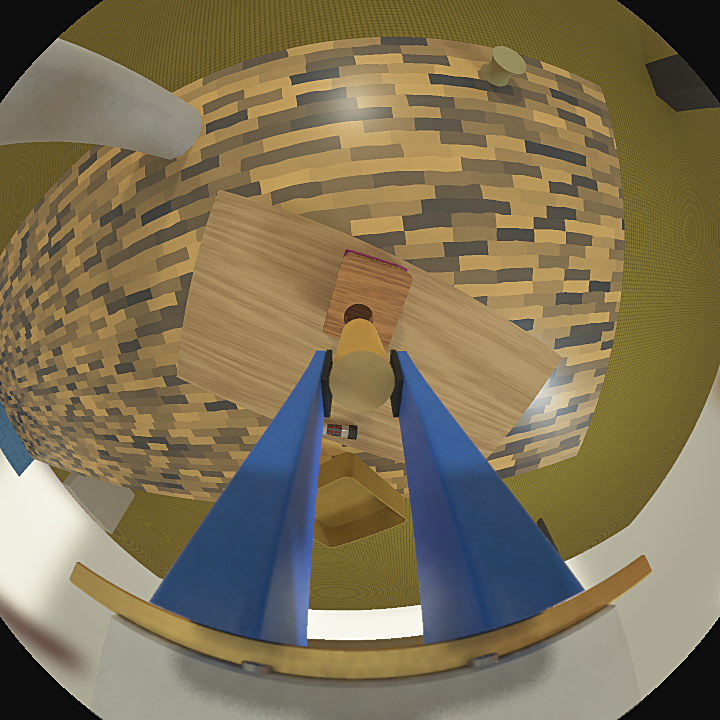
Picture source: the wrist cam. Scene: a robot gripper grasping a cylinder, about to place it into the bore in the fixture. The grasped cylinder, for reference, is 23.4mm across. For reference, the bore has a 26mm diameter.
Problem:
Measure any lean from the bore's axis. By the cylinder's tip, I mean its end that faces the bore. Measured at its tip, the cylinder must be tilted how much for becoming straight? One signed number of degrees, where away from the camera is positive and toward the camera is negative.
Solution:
-9°

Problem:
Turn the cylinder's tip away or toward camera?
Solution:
toward

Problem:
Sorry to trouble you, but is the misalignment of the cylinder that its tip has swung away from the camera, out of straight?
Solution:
Yes

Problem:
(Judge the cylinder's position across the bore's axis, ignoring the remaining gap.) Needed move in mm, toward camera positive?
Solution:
-6 mm

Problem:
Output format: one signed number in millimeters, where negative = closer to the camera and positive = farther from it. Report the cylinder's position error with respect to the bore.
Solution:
-6

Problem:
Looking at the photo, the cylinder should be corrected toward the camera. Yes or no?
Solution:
No
